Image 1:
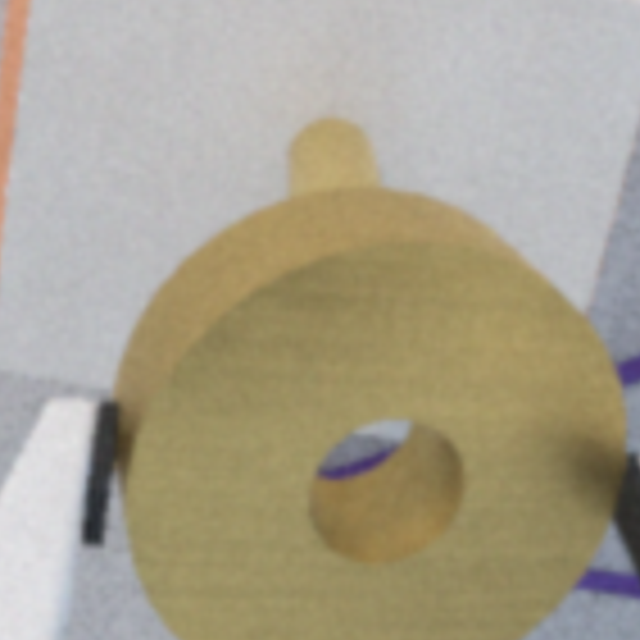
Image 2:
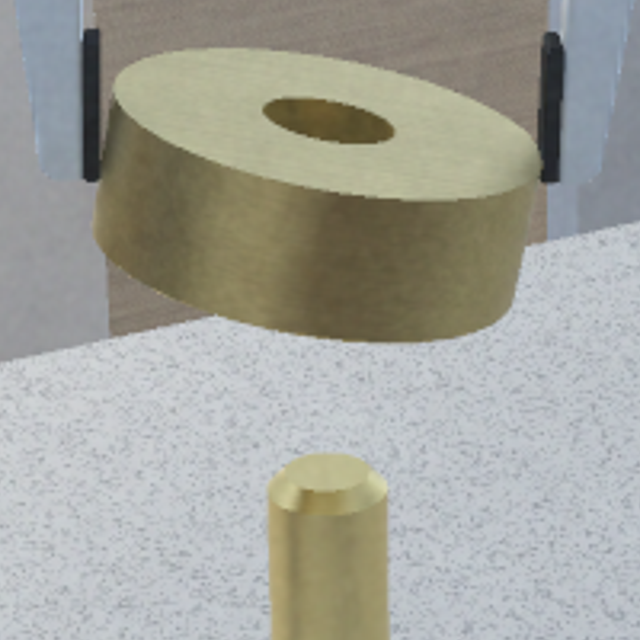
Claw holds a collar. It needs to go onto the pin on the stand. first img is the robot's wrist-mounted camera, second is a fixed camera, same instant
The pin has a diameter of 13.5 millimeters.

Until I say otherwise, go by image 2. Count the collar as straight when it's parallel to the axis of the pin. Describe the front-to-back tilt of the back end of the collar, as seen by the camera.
Leaning away from the camera
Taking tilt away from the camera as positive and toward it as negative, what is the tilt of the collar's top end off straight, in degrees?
+4°
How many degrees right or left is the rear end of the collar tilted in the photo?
11° right.
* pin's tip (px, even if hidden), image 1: [352, 306]
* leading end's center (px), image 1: [344, 414]
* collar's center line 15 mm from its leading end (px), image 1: [385, 489]
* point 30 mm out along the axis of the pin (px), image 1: [368, 433]
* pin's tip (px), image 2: [326, 471]
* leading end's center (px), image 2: [303, 260]
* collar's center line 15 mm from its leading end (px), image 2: [327, 128]
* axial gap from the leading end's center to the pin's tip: 26 mm
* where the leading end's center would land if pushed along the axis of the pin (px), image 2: [308, 473]
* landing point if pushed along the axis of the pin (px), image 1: [333, 308]
